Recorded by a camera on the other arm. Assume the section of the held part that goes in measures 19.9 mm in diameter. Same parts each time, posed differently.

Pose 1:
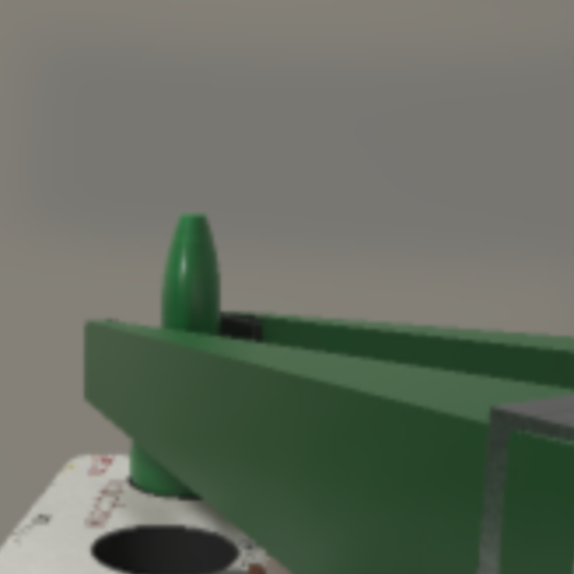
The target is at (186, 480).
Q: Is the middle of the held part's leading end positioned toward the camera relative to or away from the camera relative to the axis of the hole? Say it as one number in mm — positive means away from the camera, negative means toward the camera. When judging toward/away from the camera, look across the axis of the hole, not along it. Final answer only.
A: 0
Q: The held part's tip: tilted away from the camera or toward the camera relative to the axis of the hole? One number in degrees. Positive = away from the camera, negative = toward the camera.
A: 0
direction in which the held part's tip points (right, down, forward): [-0.02, 0.99, 0.16]

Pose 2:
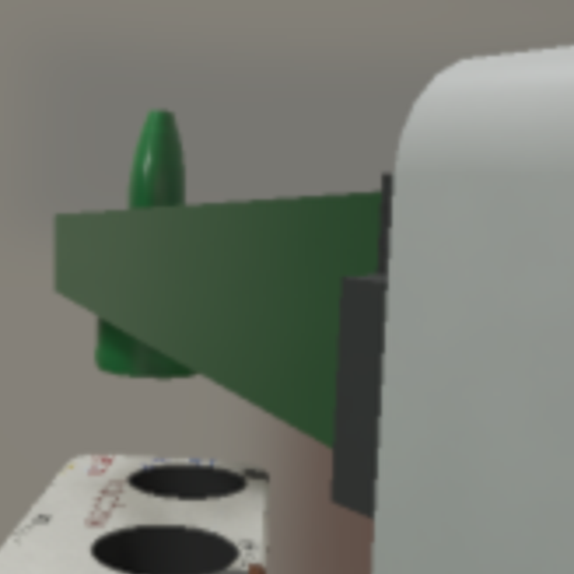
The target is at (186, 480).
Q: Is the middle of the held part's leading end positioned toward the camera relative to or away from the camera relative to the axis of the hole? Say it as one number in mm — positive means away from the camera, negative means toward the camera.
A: 11
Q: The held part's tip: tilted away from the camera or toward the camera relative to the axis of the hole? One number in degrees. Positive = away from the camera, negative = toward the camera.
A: -1
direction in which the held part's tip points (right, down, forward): [-0.05, 0.99, 0.14]

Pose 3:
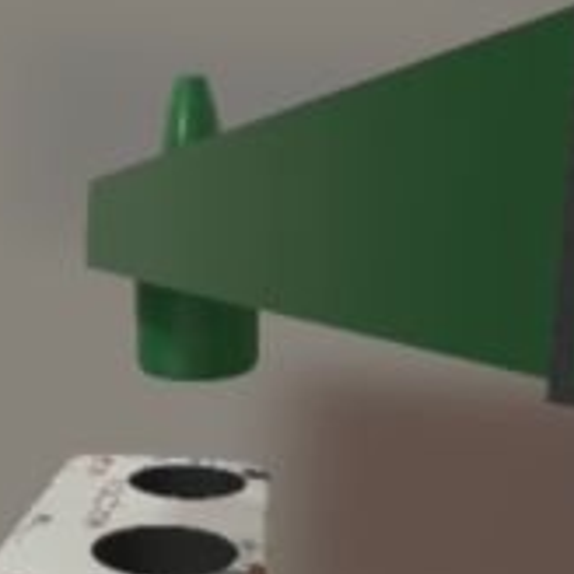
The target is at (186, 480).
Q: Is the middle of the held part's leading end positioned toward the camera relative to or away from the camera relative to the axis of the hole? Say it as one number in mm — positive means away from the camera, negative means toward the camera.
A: -6
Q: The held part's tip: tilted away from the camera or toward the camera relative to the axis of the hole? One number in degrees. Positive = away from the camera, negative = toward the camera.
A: 7
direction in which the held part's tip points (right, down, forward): [0.04, 0.96, 0.27]

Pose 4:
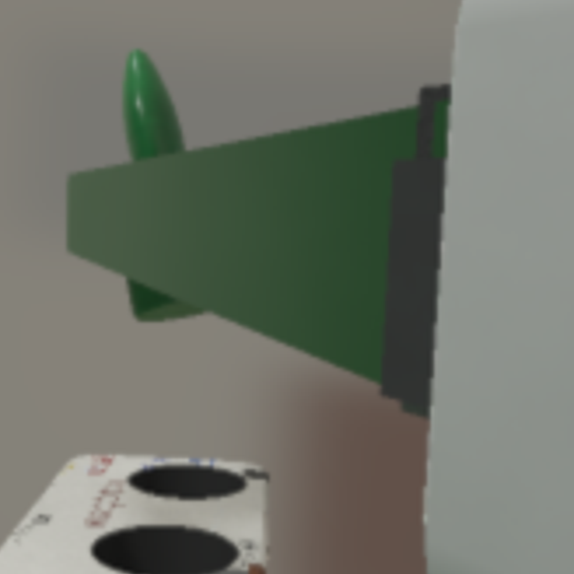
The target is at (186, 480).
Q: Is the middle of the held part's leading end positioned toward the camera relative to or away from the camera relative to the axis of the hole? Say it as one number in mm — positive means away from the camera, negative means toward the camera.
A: 5
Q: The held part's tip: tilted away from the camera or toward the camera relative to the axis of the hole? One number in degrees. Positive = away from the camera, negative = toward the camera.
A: -16
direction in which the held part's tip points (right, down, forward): [0.19, 0.97, -0.13]

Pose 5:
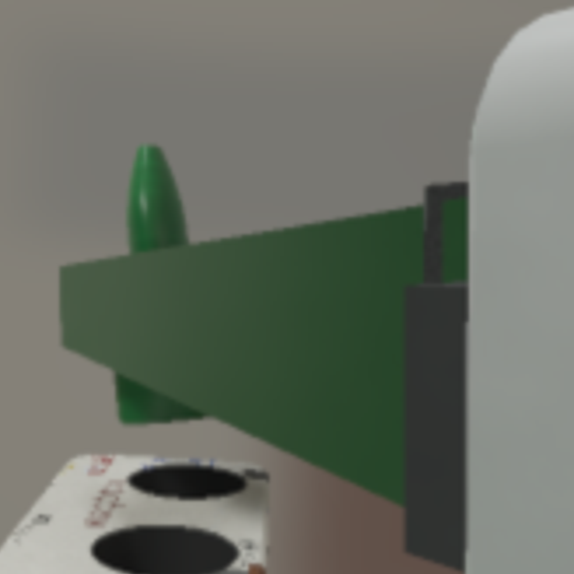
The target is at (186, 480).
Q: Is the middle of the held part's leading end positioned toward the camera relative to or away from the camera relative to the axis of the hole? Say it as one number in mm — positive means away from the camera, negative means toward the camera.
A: -1
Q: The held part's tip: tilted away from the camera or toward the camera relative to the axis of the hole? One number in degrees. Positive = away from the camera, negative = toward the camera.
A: -10
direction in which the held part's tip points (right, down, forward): [0.10, 1.00, -0.01]

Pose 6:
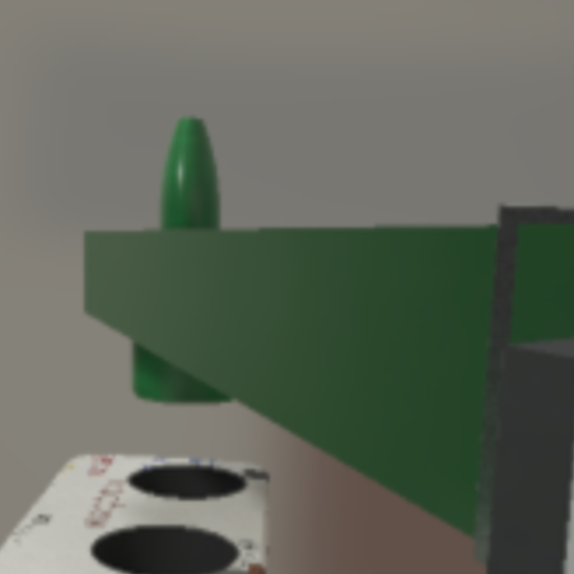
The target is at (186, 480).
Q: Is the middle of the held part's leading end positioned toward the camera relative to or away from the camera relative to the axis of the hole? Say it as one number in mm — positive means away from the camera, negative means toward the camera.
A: 0
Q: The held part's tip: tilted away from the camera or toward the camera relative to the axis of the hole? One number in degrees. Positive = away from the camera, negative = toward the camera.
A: -1
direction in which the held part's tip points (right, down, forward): [0.00, 0.99, 0.14]
